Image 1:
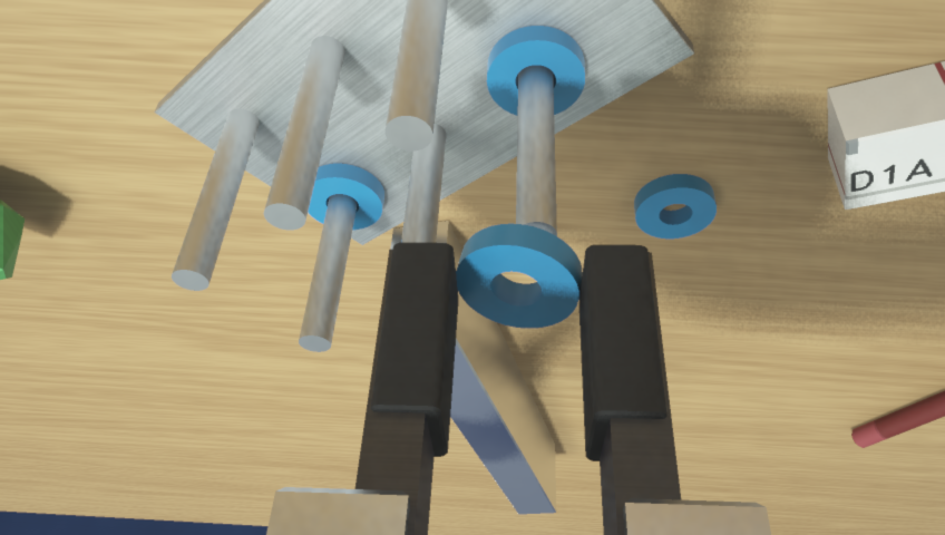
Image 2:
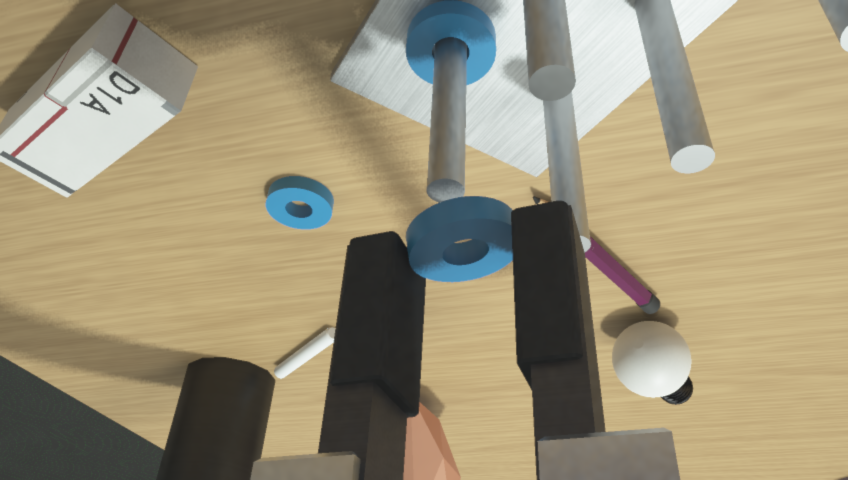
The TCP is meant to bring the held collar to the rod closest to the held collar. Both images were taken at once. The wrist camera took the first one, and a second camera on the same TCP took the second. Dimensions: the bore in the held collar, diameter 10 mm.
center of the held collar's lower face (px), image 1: (521, 266)
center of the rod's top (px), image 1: (536, 235)
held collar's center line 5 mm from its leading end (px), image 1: (516, 285)
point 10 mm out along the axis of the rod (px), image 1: (536, 274)
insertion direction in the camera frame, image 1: [0.05, -0.81, 0.59]
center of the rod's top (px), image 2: (445, 191)
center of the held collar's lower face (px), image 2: (460, 229)
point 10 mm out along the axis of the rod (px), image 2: (444, 227)
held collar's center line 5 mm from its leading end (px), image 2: (464, 249)
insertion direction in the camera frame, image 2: [0.05, -0.81, 0.59]
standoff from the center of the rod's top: 9.8 mm
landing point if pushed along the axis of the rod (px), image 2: (461, 194)
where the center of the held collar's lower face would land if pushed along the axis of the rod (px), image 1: (521, 228)

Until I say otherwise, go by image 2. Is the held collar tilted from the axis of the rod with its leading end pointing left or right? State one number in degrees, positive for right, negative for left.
-11

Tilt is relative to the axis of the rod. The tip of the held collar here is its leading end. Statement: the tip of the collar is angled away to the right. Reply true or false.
false

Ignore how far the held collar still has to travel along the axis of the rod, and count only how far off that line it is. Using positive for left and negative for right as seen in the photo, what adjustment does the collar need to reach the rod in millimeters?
+3.6 mm

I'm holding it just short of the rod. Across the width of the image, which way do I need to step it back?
To the left.

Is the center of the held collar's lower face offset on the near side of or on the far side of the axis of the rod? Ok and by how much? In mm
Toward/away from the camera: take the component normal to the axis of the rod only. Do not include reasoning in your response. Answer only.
far side, 1.1 mm

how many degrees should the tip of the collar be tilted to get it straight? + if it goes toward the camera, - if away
-2°

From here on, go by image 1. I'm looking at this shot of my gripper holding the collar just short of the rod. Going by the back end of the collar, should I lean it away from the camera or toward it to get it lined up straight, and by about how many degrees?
Away from the camera, 6°

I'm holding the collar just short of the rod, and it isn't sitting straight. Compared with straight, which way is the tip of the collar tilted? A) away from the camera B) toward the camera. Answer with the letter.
A
